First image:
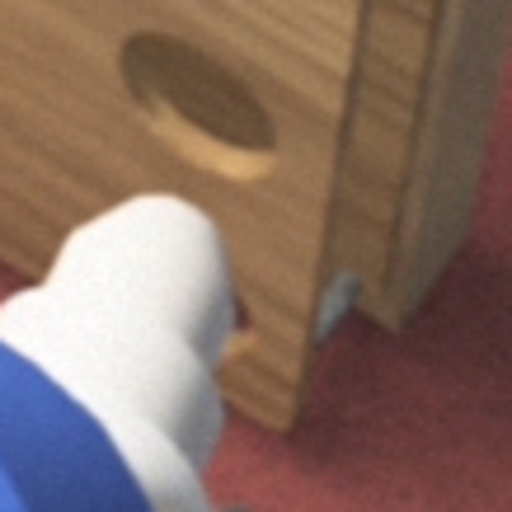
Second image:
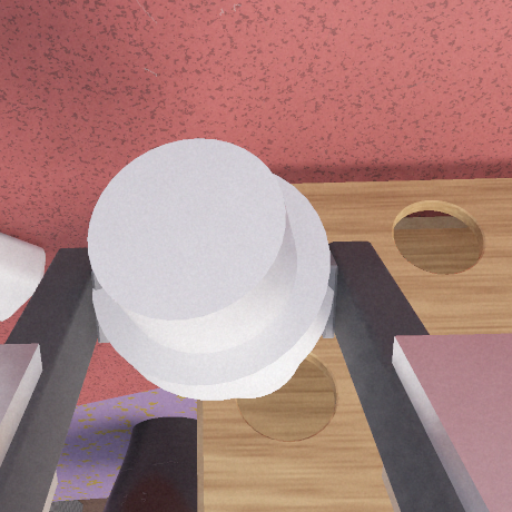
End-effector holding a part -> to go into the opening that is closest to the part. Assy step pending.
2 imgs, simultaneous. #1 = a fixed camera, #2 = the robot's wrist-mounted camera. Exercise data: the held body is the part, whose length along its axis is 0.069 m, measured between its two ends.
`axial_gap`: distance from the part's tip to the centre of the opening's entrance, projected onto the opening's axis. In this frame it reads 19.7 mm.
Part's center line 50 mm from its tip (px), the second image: [210, 273]
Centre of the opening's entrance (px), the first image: [196, 105]
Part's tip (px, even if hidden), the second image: [255, 358]
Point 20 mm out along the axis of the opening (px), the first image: [118, 203]
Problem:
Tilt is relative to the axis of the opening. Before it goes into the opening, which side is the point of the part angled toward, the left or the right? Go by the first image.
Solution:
It's angled toward the left.
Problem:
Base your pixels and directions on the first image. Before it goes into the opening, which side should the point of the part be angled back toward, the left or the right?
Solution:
It should be angled back toward the right.
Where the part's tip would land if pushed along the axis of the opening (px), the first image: [248, 138]
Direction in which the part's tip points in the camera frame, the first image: [0.39, -0.54, 0.74]
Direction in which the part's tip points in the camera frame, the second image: [0.23, 0.39, 0.89]
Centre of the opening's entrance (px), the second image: [286, 391]
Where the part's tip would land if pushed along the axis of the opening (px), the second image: [252, 390]
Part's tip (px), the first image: [173, 236]
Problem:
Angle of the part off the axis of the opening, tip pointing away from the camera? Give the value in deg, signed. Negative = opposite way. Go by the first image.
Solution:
10.8
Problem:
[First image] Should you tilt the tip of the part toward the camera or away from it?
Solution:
toward
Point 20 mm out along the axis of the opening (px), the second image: [292, 358]
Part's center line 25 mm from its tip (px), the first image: [108, 372]
